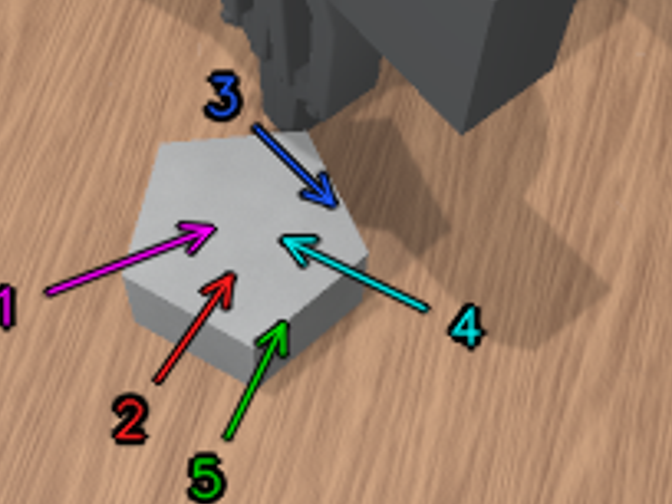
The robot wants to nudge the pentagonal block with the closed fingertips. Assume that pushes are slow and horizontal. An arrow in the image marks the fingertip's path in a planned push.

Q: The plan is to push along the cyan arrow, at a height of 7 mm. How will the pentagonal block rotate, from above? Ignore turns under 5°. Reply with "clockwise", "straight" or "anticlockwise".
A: anticlockwise

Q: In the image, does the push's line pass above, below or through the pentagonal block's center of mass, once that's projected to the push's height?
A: Above it

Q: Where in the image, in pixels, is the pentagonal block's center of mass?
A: (243, 253)

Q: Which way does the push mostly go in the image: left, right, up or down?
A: left
